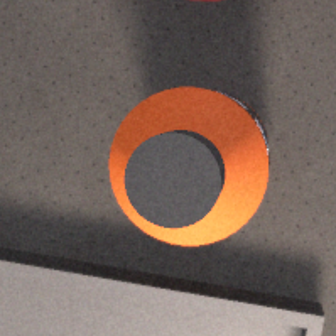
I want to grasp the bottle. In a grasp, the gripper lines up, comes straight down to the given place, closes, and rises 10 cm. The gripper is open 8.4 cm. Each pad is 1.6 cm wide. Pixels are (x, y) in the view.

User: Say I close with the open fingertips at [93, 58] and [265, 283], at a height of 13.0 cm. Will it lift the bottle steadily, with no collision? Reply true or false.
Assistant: true
